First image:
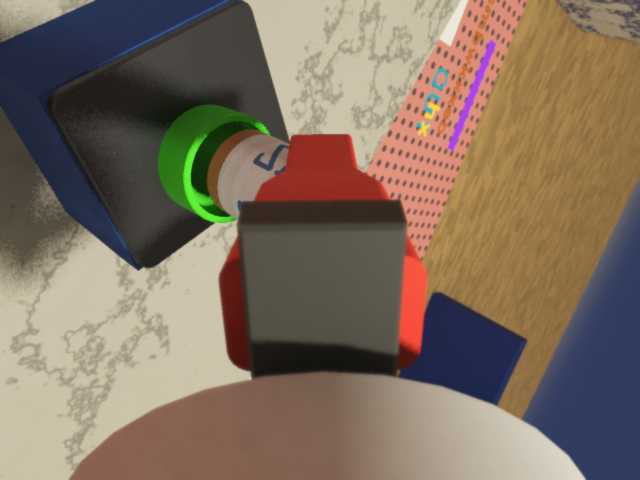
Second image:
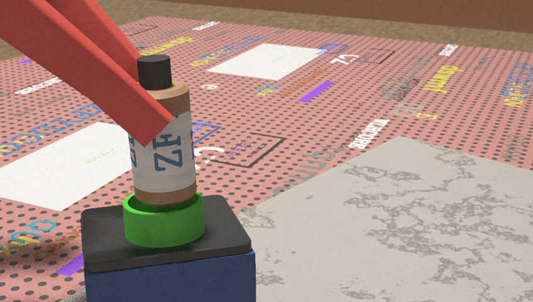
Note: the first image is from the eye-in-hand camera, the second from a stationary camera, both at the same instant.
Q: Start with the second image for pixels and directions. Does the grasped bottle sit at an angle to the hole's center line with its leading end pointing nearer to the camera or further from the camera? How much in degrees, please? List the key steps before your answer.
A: Leading end at (166, 195)
50 mm back along its center line: (156, 87)
If it were straight, that would be at (159, 85)
The difference has a component of 1.4 px nearer to the camera
At about 0.47 px/mm, that's 1.4 / 0.47 = 3.0 mm
Its rear end leans asin(3.0 / 50) = 3° that way, so its leading end points further from the camera
Answer: 3° further

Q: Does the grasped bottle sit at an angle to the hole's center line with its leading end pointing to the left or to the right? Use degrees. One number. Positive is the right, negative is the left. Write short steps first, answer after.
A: Leading end at (166, 195)
50 mm back along its center line: (156, 87)
If it were straight, that would be at (159, 85)
The difference has a component of 3.7 px to the left
At about 2.39 px/mm, that's 3.7 / 2.39 = 1.5 mm
Its rear end leans asin(1.5 / 50) = 2° that way, so its leading end points to the right
Answer: +2

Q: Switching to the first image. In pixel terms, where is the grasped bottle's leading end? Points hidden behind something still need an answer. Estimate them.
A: (240, 169)

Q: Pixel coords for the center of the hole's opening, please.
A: (233, 170)

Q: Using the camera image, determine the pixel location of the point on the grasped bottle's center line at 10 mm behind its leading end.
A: (260, 180)

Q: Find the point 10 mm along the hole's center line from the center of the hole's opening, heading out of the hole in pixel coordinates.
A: (252, 178)

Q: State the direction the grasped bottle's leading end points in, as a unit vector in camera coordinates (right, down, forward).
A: [-0.68, -0.40, 0.61]

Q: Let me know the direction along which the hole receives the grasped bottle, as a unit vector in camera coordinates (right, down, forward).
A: [-0.69, -0.34, 0.63]

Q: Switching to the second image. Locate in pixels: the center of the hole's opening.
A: (163, 199)

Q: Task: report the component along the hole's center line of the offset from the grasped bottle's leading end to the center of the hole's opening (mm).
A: 1.9

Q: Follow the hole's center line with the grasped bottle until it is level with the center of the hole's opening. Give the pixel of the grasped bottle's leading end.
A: (166, 199)

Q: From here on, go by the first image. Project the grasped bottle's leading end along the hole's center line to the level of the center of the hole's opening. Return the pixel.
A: (237, 168)
